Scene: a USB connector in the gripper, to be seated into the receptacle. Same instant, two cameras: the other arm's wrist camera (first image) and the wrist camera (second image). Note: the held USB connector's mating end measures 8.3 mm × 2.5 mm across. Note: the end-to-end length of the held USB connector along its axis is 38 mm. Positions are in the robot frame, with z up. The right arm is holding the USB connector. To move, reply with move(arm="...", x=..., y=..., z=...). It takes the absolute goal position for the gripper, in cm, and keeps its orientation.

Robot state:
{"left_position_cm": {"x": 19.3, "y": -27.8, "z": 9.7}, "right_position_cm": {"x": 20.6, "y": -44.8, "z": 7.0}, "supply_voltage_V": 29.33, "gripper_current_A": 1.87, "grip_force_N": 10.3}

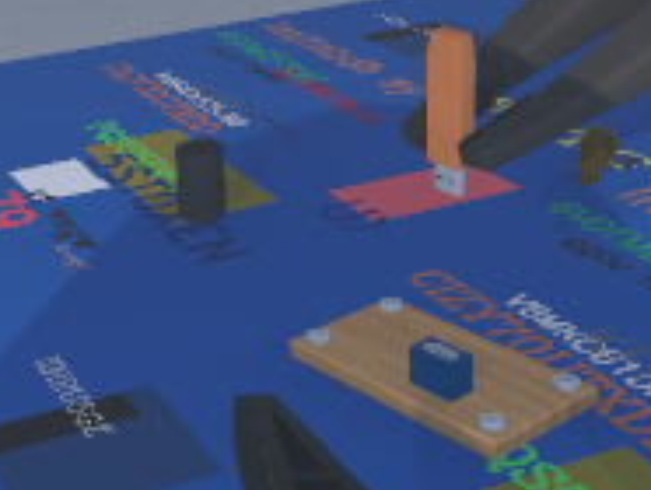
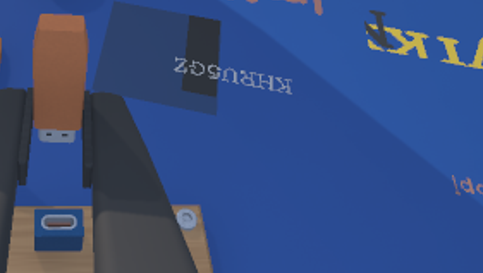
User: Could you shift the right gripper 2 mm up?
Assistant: move(arm="right", x=20.6, y=-44.8, z=7.2)
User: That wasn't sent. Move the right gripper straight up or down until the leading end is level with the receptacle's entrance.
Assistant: move(arm="right", x=20.6, y=-44.8, z=2.7)
